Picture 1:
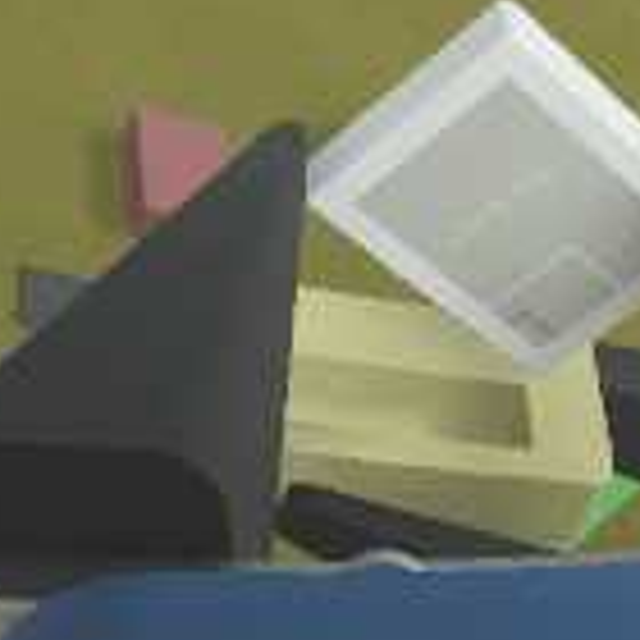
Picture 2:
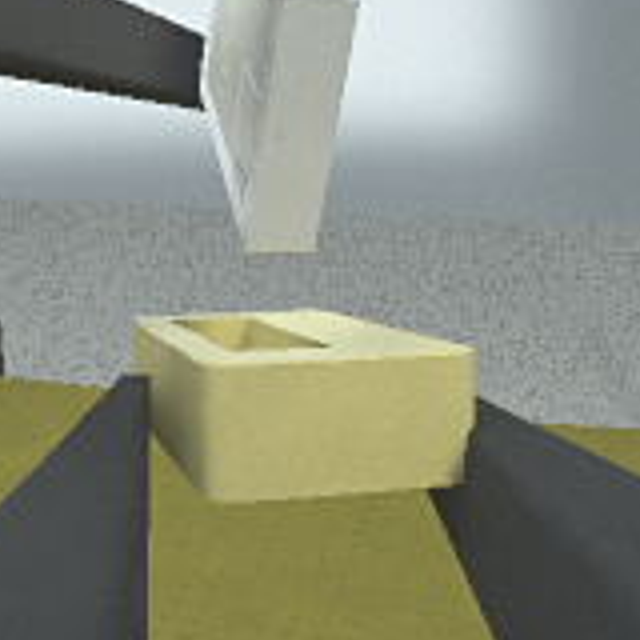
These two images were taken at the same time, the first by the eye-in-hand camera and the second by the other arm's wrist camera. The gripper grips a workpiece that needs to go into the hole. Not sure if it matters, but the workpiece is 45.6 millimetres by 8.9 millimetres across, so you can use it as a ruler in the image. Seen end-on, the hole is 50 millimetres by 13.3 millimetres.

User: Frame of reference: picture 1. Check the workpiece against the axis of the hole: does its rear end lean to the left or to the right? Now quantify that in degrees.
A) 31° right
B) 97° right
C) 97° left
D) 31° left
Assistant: A
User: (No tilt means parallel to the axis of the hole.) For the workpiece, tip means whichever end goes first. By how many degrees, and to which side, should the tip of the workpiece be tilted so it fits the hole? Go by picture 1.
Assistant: 31° to the right
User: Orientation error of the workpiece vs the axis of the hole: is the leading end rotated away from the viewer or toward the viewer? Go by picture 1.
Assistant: Toward
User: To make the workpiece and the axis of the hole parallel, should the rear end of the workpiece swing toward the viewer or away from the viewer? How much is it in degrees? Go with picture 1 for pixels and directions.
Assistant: 11° toward
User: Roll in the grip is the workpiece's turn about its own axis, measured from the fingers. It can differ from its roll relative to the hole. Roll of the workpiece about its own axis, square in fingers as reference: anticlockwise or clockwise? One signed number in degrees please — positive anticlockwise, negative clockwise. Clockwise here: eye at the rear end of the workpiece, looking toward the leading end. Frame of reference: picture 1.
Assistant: 0
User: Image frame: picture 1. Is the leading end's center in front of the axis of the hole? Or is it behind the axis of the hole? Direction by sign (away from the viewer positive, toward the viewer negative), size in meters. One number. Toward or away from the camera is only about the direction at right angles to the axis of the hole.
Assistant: +0.002
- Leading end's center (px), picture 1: (420, 279)
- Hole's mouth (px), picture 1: (366, 396)
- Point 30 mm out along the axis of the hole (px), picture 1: (415, 247)
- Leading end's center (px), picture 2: (249, 168)
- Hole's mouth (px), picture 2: (240, 331)
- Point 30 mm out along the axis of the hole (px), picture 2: (235, 123)
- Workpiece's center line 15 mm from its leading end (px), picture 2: (263, 73)
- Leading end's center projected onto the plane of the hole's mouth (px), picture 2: (252, 333)
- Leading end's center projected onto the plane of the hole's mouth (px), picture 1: (382, 391)
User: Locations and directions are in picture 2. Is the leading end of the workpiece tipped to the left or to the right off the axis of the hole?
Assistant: Left
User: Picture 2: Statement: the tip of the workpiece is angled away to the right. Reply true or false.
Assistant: false
